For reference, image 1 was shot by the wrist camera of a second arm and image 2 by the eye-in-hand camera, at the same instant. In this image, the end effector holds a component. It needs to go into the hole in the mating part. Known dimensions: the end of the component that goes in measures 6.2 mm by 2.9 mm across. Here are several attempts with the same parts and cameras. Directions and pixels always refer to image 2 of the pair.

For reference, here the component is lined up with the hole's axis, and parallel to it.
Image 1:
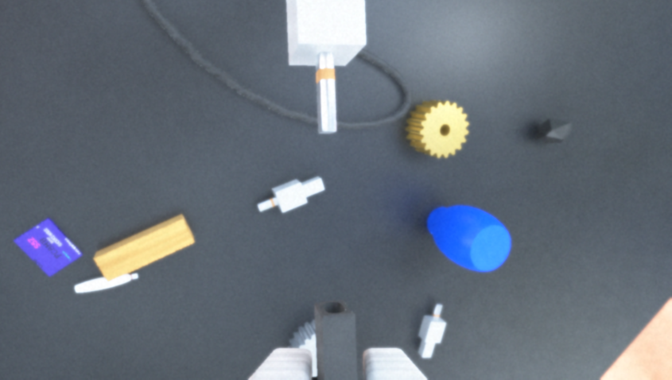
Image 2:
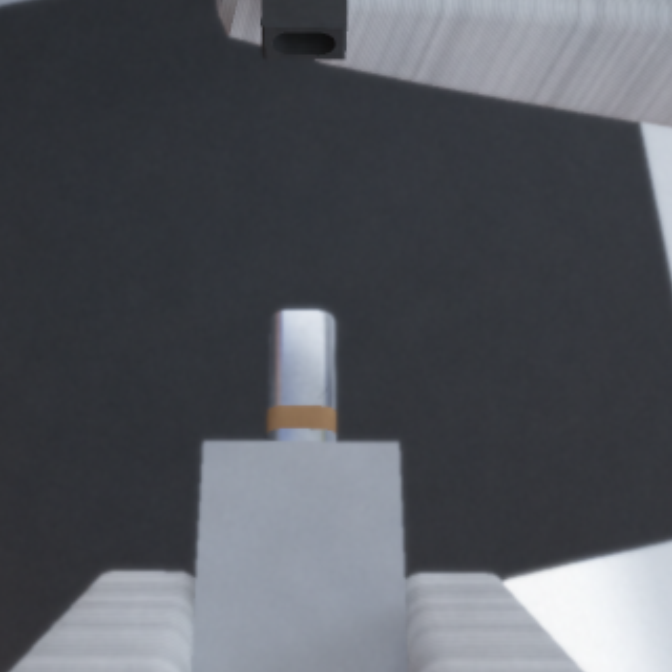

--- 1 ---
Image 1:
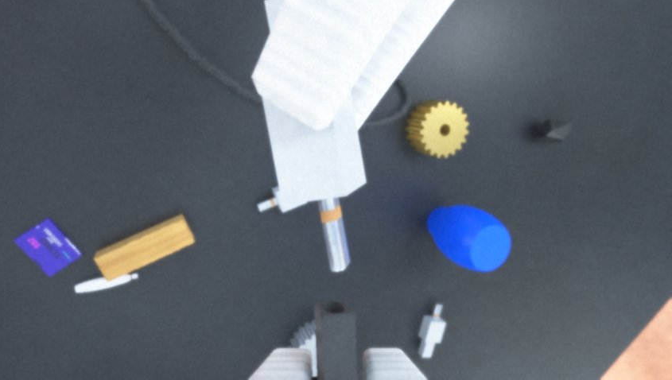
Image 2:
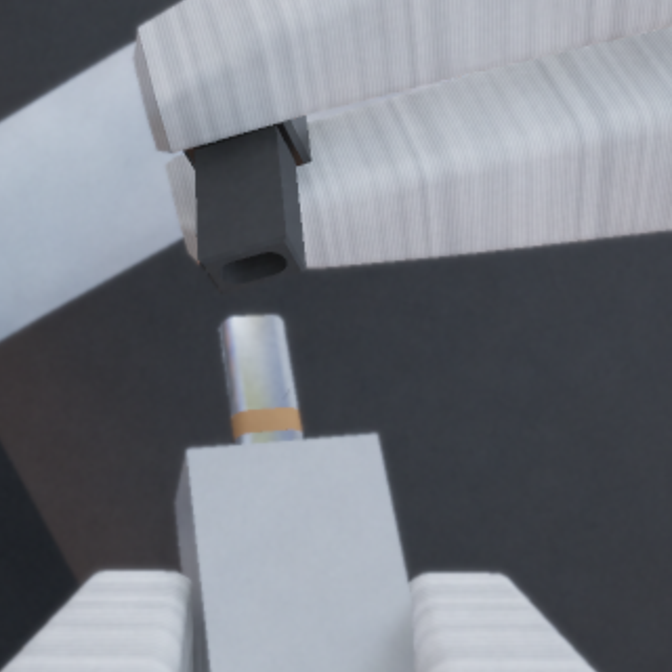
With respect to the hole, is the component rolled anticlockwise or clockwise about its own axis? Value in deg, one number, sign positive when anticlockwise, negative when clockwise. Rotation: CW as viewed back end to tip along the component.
-28

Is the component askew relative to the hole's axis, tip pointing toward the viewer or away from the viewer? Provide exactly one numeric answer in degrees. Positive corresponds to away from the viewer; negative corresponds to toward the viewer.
-7

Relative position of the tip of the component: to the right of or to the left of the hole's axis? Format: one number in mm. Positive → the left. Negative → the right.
0.5

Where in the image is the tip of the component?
[251, 323]
